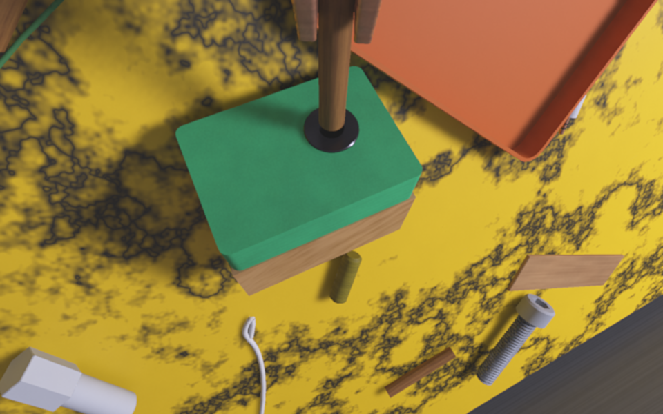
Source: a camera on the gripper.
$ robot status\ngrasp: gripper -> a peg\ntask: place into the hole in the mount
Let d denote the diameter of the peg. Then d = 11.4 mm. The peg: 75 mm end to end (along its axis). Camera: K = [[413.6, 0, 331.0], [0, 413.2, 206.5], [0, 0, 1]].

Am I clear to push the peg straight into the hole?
Yes. It's lined up and straight, so push it straight in.
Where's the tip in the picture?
(331, 120)
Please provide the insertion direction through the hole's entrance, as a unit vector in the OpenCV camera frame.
[-0.02, 0.40, 0.92]
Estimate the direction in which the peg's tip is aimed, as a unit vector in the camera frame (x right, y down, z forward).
[-0.02, 0.41, 0.91]
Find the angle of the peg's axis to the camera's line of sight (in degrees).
36°
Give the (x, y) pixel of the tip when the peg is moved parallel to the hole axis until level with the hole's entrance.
(331, 127)
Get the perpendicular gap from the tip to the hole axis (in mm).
0 mm
